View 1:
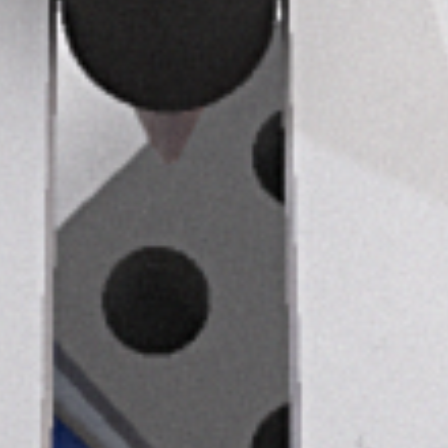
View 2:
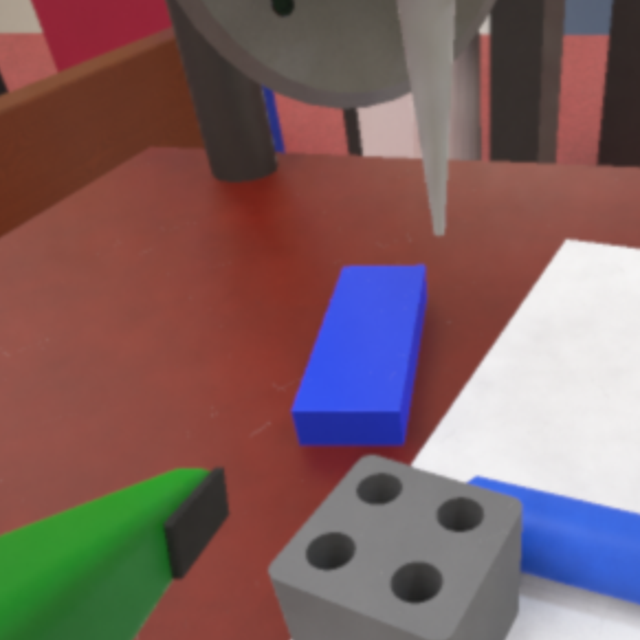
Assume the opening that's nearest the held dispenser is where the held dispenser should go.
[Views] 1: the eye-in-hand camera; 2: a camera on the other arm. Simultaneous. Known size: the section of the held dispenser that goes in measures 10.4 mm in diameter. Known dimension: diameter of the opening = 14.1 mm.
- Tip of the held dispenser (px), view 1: x=168, y=153
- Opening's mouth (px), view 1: x=156, y=300
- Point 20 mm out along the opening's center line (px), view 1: x=155, y=274
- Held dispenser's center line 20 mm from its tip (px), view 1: x=168, y=96
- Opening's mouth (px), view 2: x=460, y=514
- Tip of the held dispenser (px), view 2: x=439, y=233
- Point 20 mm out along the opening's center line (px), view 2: x=457, y=463
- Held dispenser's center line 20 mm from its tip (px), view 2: x=433, y=130
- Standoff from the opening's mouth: 85 mm
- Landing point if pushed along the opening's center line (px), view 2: x=455, y=516
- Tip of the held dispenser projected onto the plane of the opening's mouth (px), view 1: x=168, y=300

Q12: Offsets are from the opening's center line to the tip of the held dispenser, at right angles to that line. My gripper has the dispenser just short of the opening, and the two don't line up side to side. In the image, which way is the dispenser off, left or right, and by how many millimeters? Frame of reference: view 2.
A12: Left, 2 mm

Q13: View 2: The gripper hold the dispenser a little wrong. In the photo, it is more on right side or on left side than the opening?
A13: Left side
